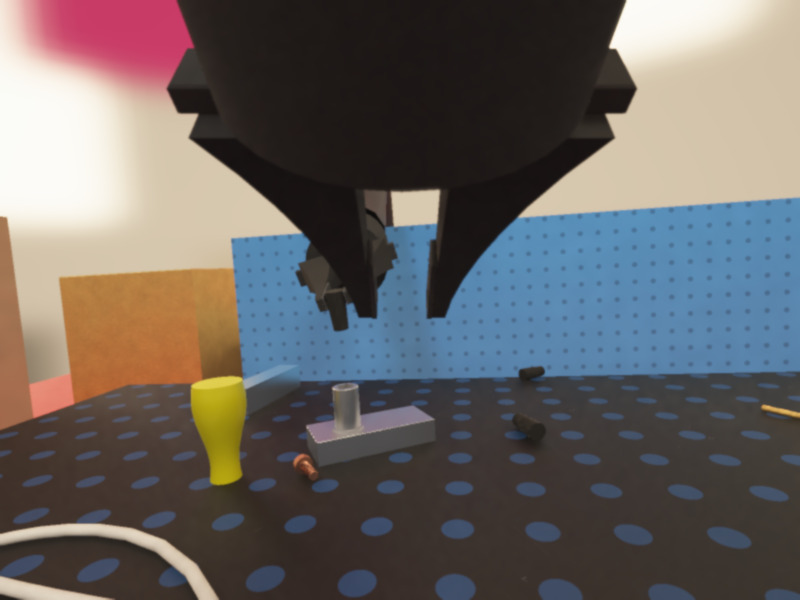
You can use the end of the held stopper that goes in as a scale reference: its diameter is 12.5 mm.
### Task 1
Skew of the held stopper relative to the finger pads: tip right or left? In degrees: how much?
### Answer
left, 9 degrees
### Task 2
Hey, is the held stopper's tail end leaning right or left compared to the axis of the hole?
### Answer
left
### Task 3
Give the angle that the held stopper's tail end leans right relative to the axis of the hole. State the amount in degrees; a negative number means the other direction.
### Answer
-6
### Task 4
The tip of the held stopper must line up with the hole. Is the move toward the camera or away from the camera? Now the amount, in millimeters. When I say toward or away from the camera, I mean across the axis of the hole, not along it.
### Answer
Hard to tell from this view: somewhere between 7 mm toward and 5 mm away. I'd look again from closer, or from another side.
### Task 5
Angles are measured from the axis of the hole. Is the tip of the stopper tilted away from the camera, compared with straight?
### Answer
Yes
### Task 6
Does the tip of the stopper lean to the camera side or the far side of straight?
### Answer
It leans to the far side, by 8°.
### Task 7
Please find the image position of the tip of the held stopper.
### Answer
[341, 329]
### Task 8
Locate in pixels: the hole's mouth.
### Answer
[345, 386]
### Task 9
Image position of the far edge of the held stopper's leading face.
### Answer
[341, 327]
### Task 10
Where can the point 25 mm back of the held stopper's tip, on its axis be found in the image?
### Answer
[335, 294]
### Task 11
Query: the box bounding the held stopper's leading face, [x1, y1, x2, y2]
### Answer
[333, 326, 348, 331]
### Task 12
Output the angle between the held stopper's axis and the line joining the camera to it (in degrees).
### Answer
75 degrees
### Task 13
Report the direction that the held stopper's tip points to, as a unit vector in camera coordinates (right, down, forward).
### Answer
[0.13, 0.96, 0.23]
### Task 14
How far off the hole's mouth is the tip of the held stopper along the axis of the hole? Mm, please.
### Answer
41 mm
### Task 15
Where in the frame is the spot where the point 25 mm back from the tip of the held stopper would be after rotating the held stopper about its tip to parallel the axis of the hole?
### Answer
[338, 293]
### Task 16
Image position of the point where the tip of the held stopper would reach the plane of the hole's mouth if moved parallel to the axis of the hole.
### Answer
[345, 386]
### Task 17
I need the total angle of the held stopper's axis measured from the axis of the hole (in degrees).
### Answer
10 degrees
